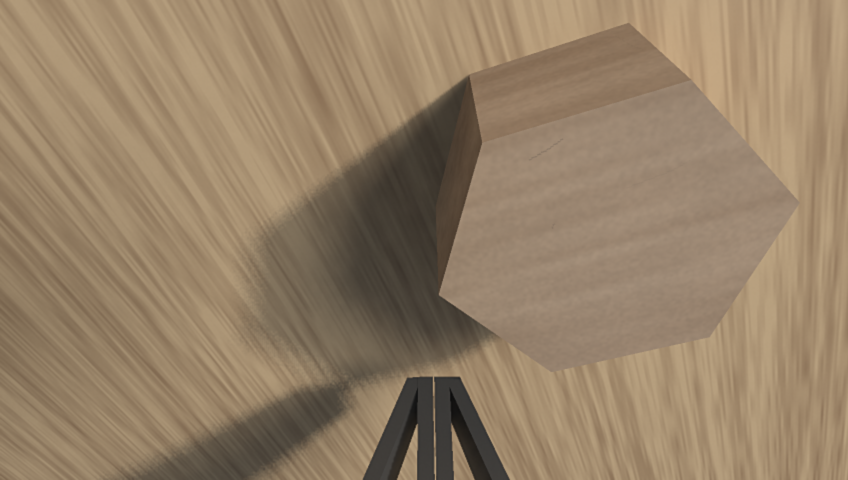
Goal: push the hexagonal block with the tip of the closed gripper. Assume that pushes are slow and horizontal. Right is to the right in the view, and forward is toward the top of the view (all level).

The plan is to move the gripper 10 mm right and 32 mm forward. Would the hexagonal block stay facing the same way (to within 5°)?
No.

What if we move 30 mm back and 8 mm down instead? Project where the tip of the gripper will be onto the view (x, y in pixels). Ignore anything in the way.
(431, 460)
